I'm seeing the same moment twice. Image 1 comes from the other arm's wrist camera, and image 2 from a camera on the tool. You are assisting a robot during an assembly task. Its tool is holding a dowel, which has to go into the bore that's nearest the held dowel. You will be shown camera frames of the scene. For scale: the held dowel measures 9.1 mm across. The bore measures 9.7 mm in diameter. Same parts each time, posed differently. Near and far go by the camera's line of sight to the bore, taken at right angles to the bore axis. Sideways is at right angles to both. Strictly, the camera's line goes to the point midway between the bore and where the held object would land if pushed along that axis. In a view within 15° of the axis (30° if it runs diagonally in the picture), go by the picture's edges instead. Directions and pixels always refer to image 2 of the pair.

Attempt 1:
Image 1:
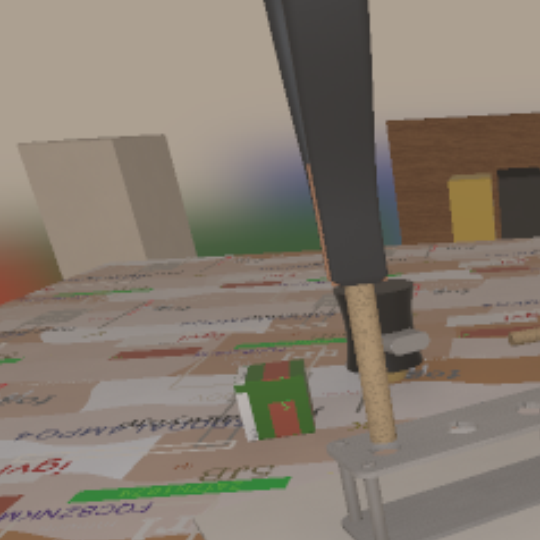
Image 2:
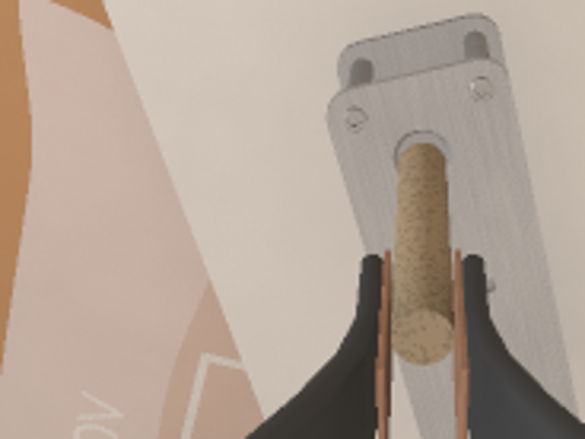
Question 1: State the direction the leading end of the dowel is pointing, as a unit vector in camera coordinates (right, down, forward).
[0.00, -0.51, 0.86]

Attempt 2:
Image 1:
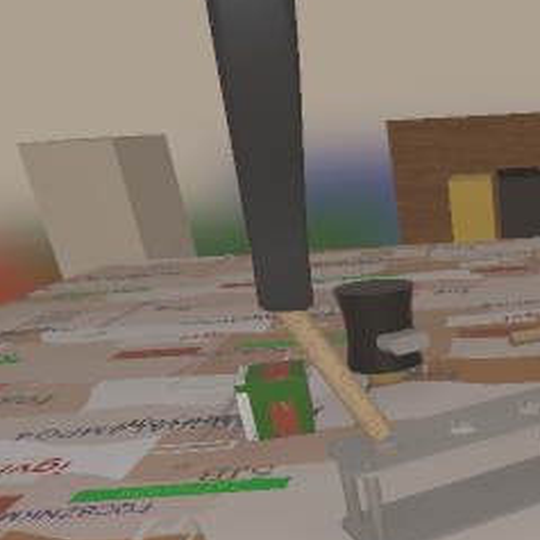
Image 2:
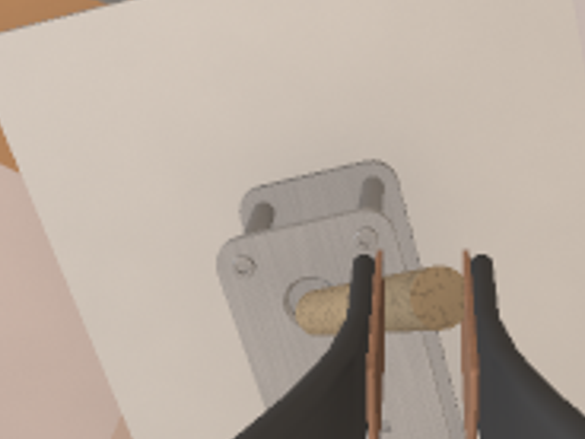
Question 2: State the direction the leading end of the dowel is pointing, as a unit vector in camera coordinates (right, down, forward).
[-0.36, 0.02, 0.93]

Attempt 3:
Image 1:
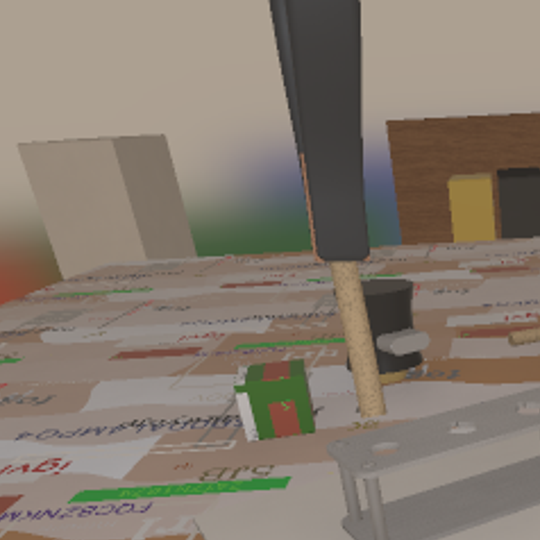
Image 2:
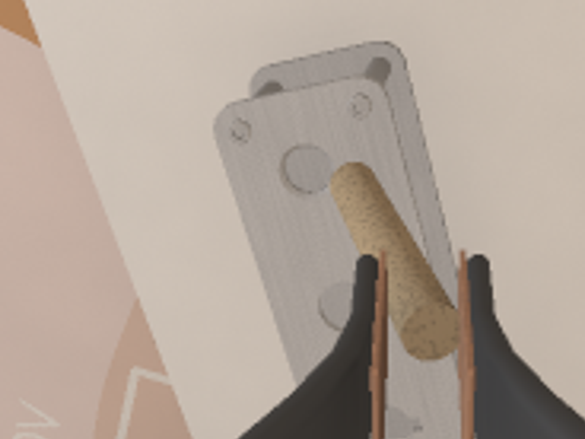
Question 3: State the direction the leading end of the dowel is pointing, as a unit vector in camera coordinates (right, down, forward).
[-0.23, -0.44, 0.87]

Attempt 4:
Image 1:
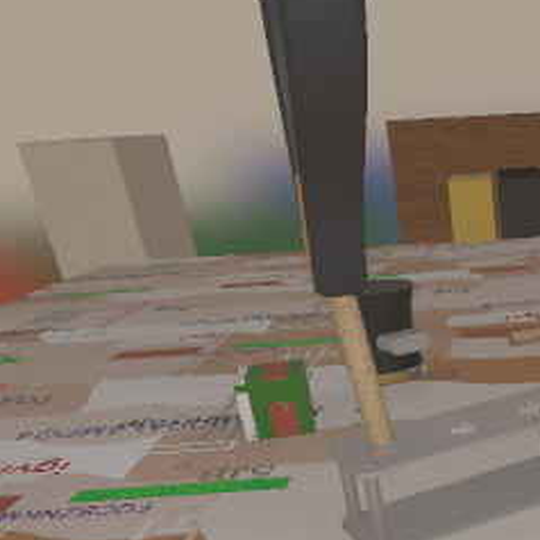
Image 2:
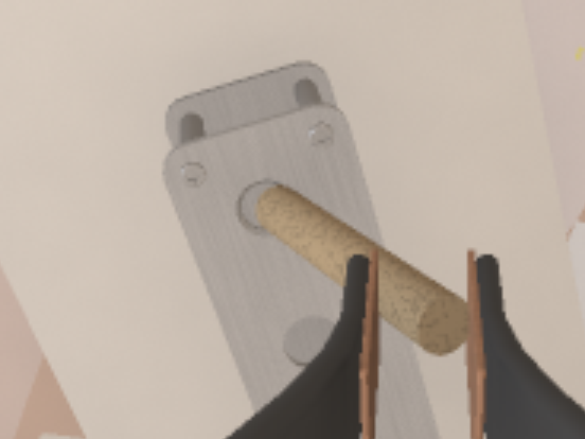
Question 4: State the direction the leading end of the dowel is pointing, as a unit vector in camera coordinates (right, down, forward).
[-0.48, -0.35, 0.81]

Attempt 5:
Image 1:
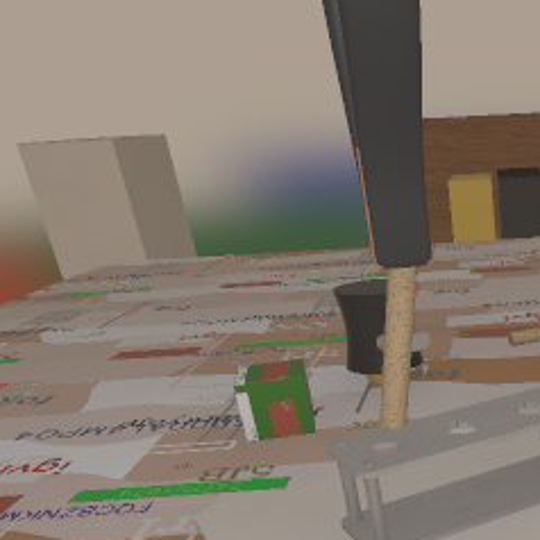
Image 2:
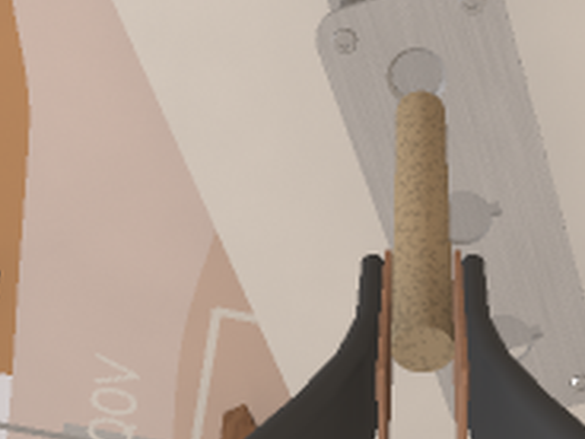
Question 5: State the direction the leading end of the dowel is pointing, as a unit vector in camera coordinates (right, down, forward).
[-0.01, -0.68, 0.74]

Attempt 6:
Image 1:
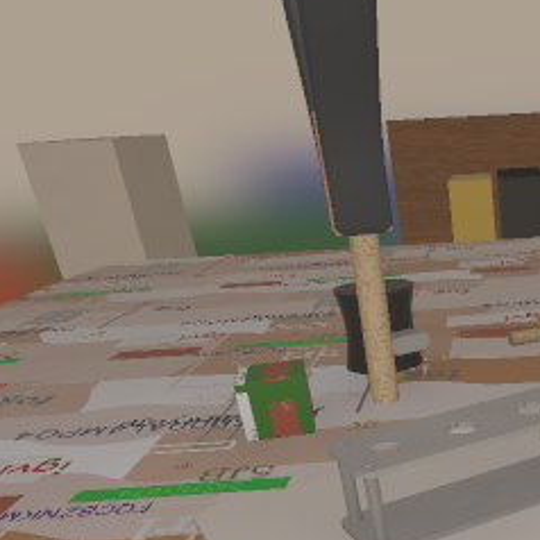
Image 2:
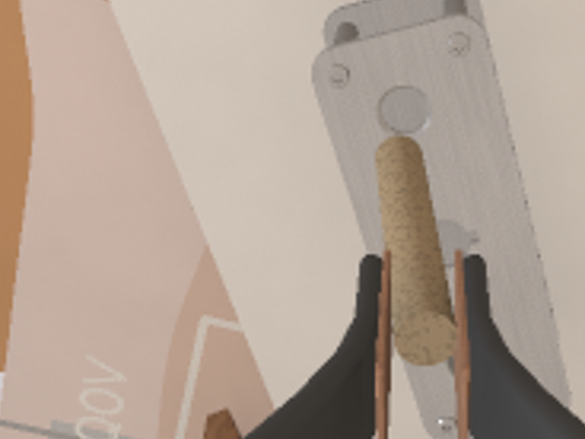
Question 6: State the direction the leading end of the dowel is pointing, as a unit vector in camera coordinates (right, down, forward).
[-0.08, -0.54, 0.84]
